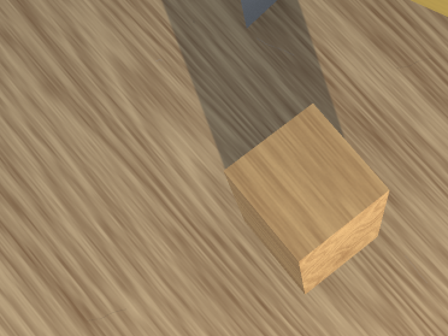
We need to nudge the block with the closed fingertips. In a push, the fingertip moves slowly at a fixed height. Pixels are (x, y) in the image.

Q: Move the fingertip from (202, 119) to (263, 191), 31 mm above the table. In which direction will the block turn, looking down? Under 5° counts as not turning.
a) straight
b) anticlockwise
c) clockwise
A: b
